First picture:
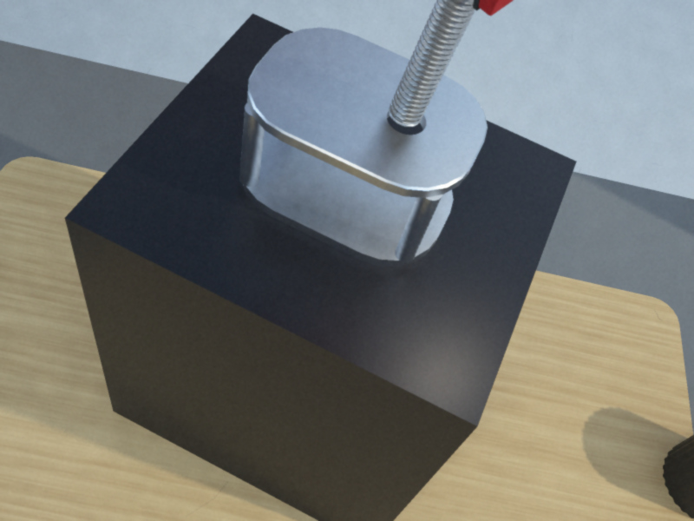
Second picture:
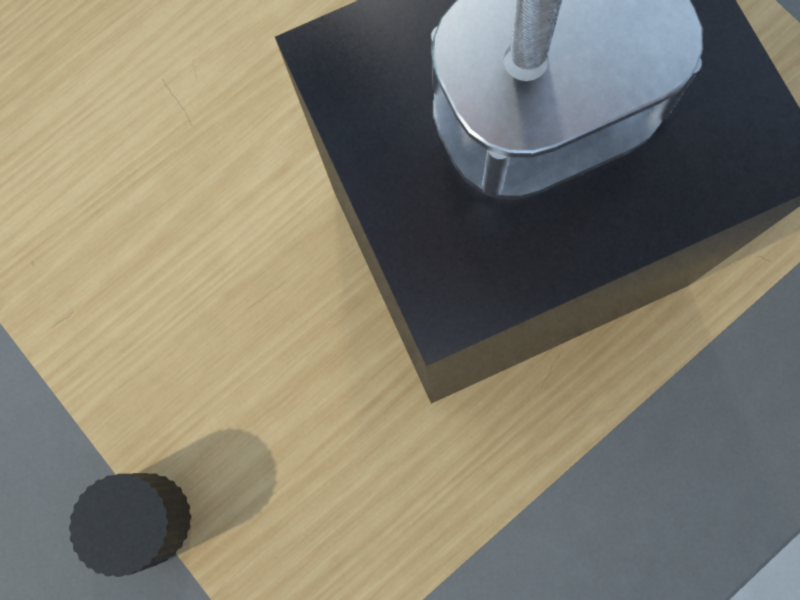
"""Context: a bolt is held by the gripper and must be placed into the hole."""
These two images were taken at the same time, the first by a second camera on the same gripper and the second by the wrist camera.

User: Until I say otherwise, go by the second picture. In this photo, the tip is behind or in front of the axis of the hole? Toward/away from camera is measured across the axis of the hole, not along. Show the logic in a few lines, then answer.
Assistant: The second picture: tip at [528, 52], hole at [526, 59]
The first picture: tip at [404, 115], hole at [406, 119]
Let g be the gap along the axis, d the offset away from the second picture's camera, and s the offset to the right in the second picture
s ≈ 0.2 mm
In the second picture it looks 1.6 mm out along the axis: 0.46 g + 0.89 d = 1.6
In the first picture it looks 0.7 mm out along the axis: 0.72 g - 0.48 d + 0.5 s = 0.7
Solving: g = 1.5 mm, d = 1.0 mm
=> behind

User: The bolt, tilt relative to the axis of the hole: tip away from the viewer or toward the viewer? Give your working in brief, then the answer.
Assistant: If it were straight, the bolt would be seen about 28° from end-on
It's seen about 21° from end-on
Its tail end leans 28 - 21 = 7° toward the viewer, so its tip points away from the viewer
=> away
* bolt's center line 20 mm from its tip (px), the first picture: [437, 44]
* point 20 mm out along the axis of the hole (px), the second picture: [537, 8]
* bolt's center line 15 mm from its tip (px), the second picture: [534, 23]
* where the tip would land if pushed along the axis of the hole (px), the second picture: [528, 55]
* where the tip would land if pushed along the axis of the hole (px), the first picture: [402, 120]

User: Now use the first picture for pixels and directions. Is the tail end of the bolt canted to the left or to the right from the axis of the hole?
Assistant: right

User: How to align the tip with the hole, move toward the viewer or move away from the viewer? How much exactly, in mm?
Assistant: 0.6 mm away
